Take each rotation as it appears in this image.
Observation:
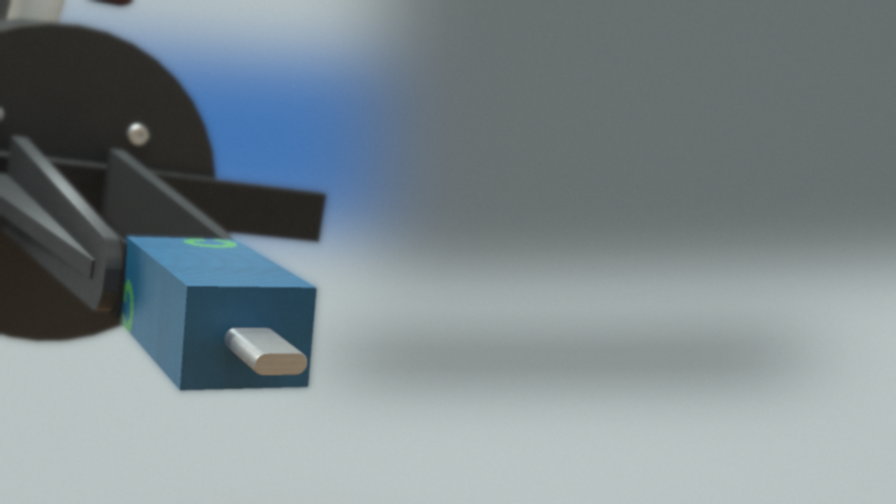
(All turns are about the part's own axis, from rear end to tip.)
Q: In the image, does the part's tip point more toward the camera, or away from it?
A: Toward
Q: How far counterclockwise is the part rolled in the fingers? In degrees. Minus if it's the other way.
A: 4
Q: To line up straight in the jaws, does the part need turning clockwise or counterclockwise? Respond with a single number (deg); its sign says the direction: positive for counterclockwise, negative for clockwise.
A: -4
